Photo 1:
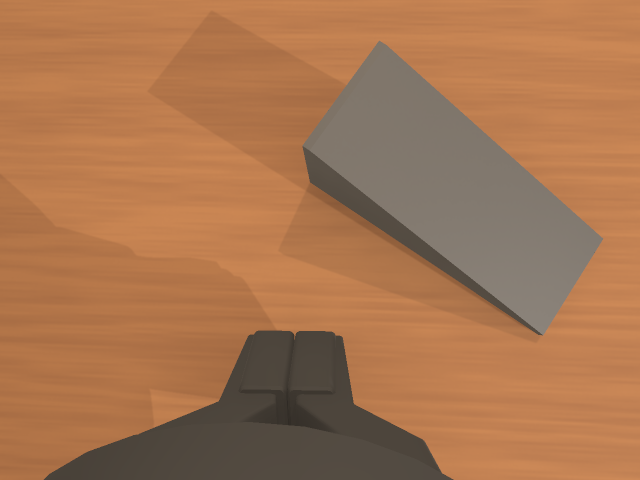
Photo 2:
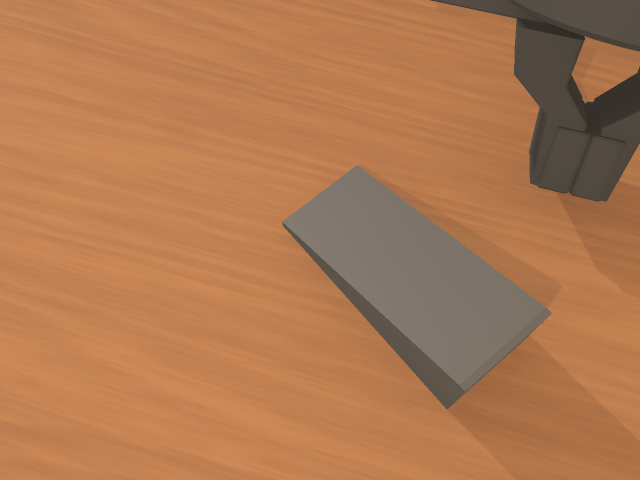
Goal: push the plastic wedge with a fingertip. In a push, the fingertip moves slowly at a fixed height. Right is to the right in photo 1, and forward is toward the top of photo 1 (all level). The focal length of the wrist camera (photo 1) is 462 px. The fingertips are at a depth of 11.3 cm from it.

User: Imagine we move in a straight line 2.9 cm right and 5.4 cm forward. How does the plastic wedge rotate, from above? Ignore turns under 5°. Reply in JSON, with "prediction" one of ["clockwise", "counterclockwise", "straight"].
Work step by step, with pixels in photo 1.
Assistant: The push goes from (296, 374) to (410, 163).
In photo 1, it goes mostly up.
The center of mass is at (426, 180).
The push's line passes left of the center of mass.
Pushing up, left of the center of mass, turns it clockwise.
Answer: {"prediction": "clockwise"}

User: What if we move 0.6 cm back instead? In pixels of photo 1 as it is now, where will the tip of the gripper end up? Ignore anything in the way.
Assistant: (296, 402)

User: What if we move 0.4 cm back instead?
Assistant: (296, 393)

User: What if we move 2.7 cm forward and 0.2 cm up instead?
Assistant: (296, 263)
